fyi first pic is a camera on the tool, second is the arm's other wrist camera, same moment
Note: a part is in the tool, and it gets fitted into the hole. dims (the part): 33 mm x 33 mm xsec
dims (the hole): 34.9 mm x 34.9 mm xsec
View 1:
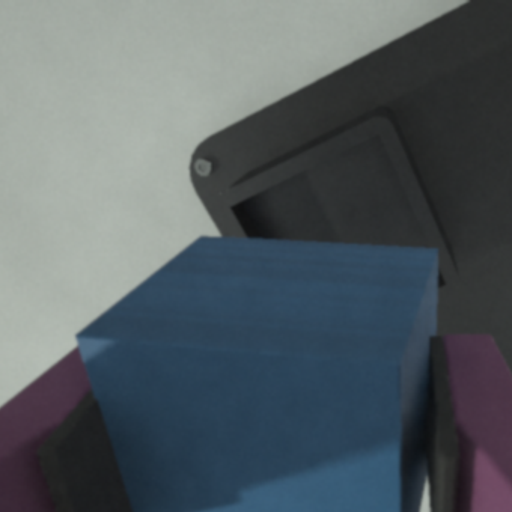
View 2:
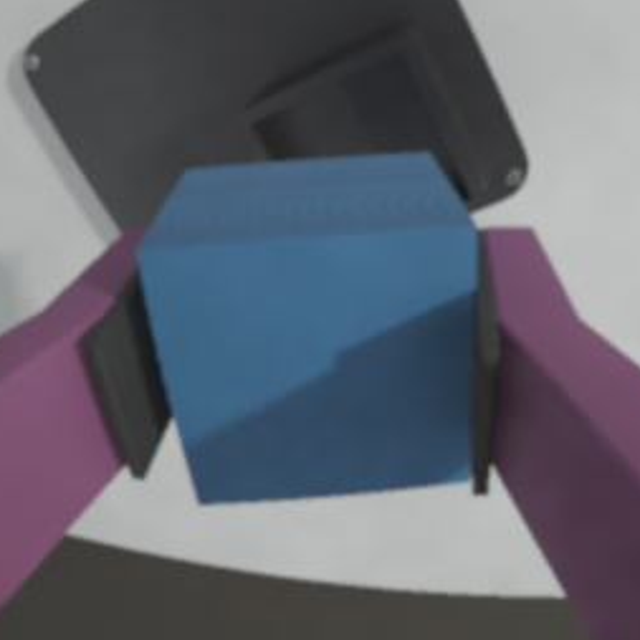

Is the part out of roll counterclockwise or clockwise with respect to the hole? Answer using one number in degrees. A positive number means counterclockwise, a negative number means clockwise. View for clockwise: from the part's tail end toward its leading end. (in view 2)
-25
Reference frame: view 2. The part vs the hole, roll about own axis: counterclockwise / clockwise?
clockwise
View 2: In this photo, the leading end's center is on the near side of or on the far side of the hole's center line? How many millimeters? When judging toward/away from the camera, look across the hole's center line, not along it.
0.4 mm to the near side
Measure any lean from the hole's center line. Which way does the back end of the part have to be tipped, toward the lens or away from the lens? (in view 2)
Away from the lens
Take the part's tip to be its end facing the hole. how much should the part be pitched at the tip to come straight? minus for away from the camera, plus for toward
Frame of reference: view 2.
+8°
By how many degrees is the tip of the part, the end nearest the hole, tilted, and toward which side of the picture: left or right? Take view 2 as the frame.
8° to the left
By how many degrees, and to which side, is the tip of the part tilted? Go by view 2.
8° to the left
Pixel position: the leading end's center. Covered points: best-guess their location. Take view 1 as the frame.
(324, 347)
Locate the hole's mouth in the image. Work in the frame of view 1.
(340, 246)
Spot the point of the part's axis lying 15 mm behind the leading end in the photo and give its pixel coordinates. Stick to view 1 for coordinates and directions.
(292, 406)
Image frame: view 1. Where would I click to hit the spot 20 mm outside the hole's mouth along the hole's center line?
(331, 277)
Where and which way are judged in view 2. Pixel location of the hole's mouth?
(361, 160)
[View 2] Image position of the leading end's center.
(316, 271)
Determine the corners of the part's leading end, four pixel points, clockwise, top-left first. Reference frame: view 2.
(186, 169), (428, 151), (431, 358), (220, 376)
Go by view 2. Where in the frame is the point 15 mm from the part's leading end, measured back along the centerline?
(317, 321)
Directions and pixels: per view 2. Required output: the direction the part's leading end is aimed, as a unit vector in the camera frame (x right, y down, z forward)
[-0.16, -0.39, 0.91]
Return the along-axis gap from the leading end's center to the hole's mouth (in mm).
48.2
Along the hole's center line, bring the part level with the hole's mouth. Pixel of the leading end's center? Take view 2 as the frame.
(352, 156)
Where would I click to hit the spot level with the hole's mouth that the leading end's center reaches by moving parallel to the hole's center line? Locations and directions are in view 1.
(349, 251)
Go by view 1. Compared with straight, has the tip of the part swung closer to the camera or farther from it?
closer
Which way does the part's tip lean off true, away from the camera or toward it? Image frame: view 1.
Toward
